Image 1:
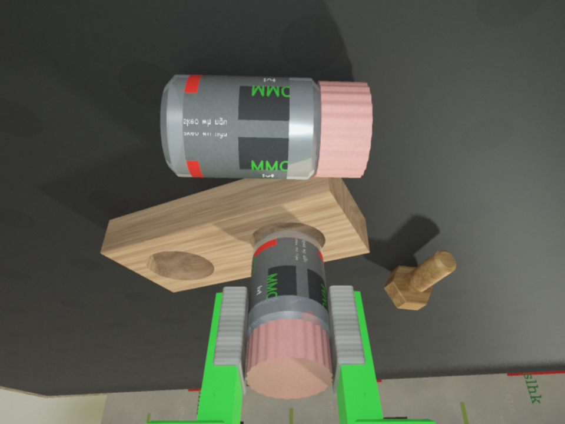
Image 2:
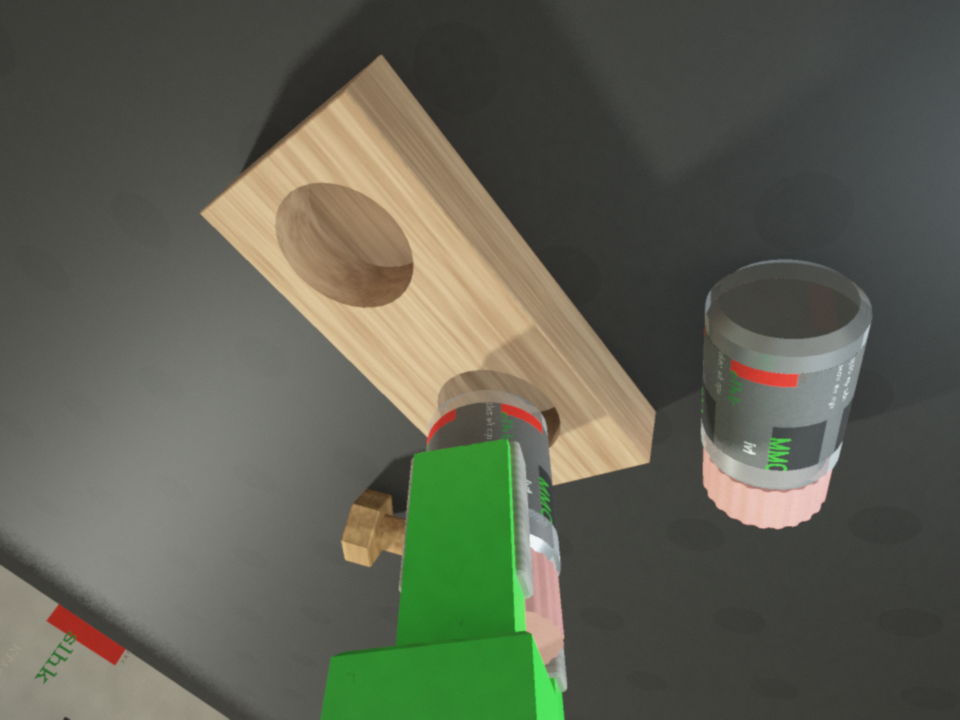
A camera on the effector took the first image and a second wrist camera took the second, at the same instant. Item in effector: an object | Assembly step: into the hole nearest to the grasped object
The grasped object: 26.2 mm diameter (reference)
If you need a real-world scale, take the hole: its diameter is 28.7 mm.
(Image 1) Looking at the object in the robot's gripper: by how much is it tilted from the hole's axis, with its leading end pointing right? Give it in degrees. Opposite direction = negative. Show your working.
Leading end at x=287, y=251
50 mm back along its center line: x=289, y=379
If it were straight, that would be at x=288, y=394
The difference has a component of 1.0 px right
At about 3.35 px/mm, that's 1.0 / 3.35 = 0.3 mm
Its tail end leans asin(0.3 / 50) = 0° that way
Answer: 0
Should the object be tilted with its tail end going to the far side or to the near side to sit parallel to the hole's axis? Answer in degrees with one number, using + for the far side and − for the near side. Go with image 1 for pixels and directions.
16
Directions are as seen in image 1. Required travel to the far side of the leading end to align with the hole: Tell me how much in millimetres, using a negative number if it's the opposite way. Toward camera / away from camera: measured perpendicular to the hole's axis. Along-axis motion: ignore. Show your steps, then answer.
Image 1: leading end at x=287, y=251, hole at x=287, y=242
Image 2: leading end at x=487, y=426, hole at x=497, y=416
Let g be the gap along the axis, d the offset away from image 1's camera, and s the offset to the right in image 1
s ≈ 0.0 mm
In image 1 it looks 3.6 mm out along the axis: 0.88 g + 0.48 d = 3.6
In image 2 it looks -1.5 mm across the axis (right is positive): -0.91 d + 0.42 s = -1.5
Solving: g = 3.2 mm, d = 1.6 mm
Answer: -1.6
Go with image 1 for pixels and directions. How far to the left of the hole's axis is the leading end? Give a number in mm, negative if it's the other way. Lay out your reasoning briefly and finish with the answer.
Leading end at x=287, y=251, hole at x=287, y=242
Gap along the axis ≈ 3.2 mm
Pushed straight in, it lands at x=287, y=244
Its miss has a component of 0.1 px left
Scale that way ≈ 2.61 px/mm
Offset = 0.1 / 2.61 = 0.0 mm
Answer: 0.0
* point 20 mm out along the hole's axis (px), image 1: x=287, y=291
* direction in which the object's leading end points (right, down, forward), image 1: [0.00, -0.66, 0.76]
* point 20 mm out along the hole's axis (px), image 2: x=473, y=487
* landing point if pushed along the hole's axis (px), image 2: x=491, y=415
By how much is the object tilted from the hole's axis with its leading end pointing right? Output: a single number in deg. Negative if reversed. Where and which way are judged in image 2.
-14
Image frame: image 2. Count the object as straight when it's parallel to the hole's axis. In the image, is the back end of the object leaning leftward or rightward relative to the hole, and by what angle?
Rightward, 14°
